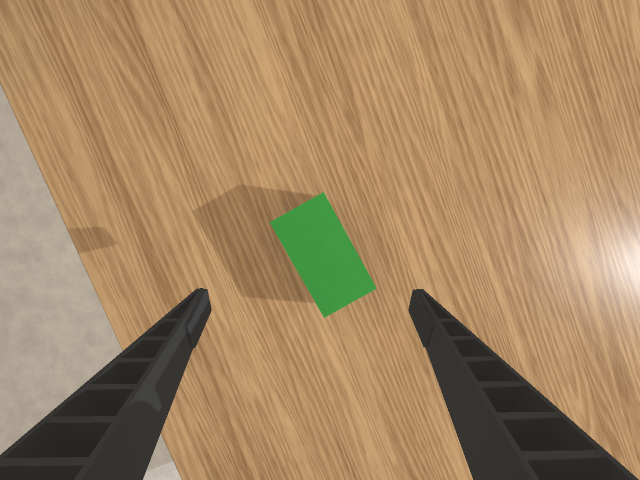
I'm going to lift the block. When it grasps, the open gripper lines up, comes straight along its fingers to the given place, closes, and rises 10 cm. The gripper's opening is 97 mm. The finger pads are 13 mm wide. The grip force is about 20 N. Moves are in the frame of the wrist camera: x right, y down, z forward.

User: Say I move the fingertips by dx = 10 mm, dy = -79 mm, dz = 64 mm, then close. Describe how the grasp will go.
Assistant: The fingers miss it, and close on air.
